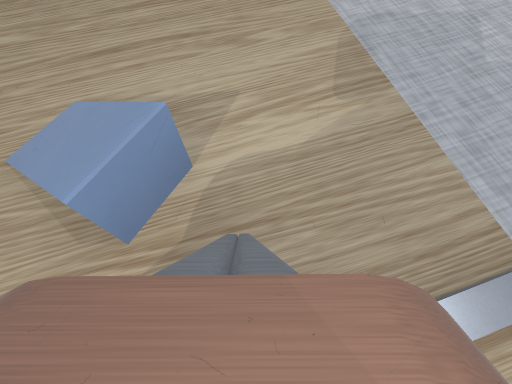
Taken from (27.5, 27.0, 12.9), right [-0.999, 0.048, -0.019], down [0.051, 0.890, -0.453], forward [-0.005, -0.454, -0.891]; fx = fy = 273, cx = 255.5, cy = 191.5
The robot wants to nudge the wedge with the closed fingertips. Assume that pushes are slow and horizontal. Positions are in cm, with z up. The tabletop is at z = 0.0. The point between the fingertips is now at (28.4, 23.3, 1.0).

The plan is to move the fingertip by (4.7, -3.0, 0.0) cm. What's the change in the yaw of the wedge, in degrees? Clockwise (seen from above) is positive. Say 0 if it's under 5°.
0
